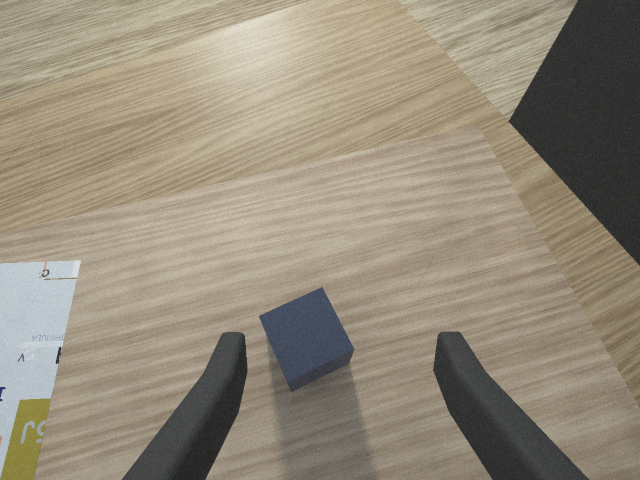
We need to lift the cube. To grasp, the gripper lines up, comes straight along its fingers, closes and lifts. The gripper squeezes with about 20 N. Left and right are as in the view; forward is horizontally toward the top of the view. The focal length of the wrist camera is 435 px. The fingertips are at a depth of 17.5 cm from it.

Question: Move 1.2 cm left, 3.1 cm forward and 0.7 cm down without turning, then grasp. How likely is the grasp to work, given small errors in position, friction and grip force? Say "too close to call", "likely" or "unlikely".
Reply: unlikely
